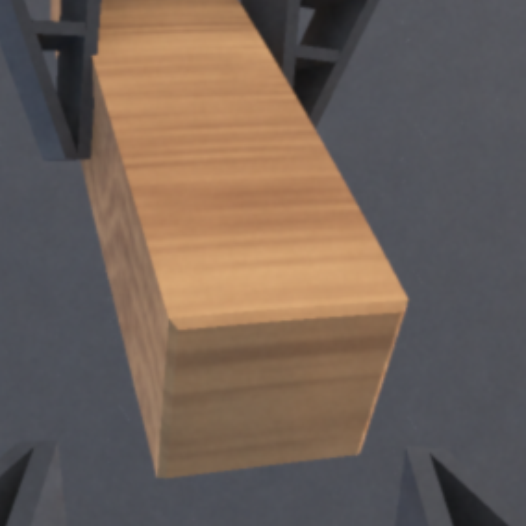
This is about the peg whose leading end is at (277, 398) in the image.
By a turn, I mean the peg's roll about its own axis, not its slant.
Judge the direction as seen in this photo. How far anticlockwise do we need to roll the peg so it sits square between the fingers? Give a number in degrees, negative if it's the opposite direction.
-9

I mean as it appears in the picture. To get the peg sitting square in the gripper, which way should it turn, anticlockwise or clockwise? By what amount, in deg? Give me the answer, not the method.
9° clockwise

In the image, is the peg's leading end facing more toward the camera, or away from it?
toward
